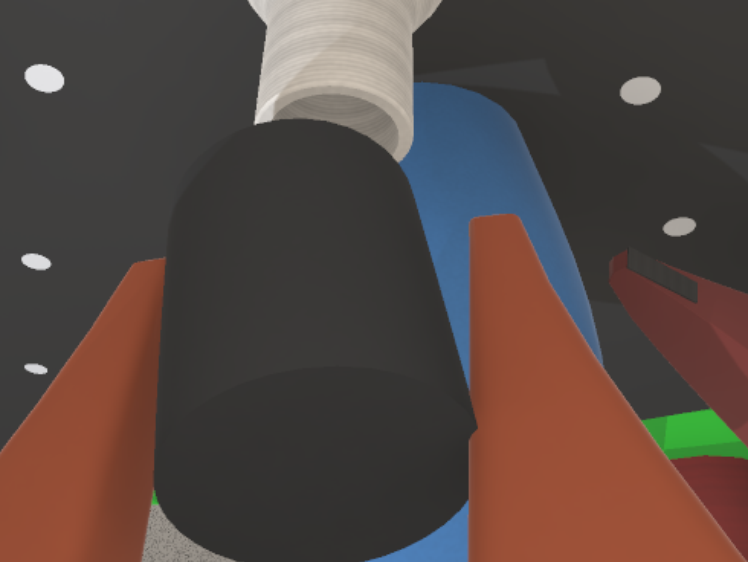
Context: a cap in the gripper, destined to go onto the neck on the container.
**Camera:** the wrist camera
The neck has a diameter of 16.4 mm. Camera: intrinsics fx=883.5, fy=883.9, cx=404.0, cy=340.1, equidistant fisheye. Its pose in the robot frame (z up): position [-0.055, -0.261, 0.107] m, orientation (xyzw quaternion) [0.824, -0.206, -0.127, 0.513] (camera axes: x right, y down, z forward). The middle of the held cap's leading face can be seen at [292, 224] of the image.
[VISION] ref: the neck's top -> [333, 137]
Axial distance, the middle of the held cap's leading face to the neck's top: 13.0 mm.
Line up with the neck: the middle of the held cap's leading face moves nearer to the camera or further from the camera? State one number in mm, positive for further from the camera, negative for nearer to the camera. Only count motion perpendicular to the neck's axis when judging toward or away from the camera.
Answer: 3.0
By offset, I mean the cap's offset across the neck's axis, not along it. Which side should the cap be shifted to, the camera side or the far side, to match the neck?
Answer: The far side, 3.0 mm.
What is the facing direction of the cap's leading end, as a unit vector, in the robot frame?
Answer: [-0.29, -0.21, -0.93]
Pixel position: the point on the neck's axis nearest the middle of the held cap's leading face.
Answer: [327, 244]
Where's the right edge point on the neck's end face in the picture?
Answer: [412, 143]
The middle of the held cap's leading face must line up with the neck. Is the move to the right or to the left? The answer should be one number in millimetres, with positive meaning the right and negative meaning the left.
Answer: 3.4
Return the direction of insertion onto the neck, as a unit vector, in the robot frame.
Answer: [0.00, 0.00, -1.00]
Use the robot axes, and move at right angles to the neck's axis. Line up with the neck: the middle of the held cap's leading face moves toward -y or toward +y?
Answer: -y
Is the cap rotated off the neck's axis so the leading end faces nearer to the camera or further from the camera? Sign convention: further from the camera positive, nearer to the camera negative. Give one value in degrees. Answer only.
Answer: 20
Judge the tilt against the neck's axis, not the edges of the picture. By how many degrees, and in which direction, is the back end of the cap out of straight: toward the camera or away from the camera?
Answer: 20°, toward the camera
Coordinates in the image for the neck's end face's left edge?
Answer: [253, 133]
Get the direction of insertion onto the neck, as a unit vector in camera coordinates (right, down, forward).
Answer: [0.00, -0.90, 0.44]
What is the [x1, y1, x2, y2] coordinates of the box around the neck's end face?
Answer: [253, 83, 413, 184]
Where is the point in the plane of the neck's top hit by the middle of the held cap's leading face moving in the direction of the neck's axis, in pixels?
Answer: [301, 116]
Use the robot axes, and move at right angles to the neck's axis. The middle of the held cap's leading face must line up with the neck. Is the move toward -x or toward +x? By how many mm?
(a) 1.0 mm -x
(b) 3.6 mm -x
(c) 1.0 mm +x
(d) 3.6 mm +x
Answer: c
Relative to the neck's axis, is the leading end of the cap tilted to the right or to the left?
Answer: Left
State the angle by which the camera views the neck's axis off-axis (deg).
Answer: 51
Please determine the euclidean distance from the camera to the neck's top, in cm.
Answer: 9.1 cm
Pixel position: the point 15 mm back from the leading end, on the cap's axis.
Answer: [304, 338]
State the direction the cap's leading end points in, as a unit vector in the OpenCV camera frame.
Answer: [-0.15, -0.69, 0.70]
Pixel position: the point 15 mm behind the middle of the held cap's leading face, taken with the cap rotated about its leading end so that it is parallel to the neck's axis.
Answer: [282, 374]
